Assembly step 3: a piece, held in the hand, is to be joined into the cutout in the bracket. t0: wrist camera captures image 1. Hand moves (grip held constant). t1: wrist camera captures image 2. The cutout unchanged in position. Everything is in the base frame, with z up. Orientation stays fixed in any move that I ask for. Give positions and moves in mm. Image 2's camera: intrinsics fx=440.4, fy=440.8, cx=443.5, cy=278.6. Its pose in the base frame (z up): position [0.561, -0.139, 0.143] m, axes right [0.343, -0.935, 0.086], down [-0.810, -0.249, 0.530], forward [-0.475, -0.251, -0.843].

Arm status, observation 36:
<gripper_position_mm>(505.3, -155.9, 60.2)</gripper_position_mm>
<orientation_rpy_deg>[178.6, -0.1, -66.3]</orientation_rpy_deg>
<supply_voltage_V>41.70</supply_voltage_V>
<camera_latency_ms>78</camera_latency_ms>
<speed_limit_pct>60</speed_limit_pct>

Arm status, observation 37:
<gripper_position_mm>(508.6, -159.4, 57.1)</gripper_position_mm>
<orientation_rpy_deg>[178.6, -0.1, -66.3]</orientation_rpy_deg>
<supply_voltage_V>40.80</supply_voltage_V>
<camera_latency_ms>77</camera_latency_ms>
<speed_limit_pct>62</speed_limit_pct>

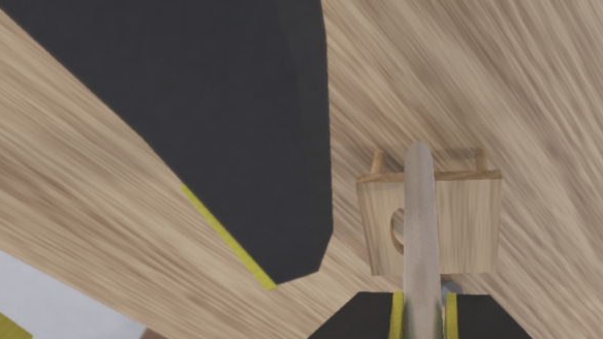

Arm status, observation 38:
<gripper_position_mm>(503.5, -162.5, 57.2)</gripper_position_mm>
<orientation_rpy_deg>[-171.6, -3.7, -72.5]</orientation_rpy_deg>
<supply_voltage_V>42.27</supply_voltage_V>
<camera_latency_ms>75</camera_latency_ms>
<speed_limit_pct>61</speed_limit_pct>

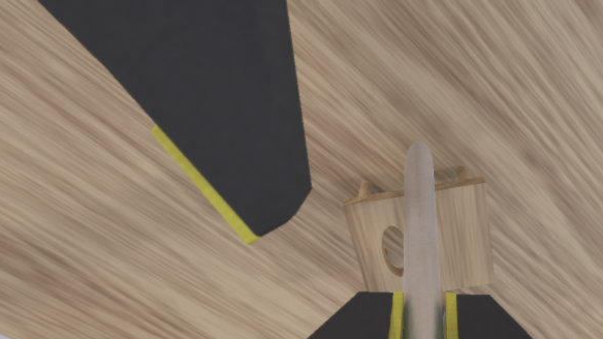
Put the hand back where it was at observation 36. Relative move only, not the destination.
(1.8, 6.6, 3.0)
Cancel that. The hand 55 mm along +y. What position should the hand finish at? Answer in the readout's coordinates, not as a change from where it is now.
(503.5, -107.5, 57.2)
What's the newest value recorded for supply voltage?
42.27 V
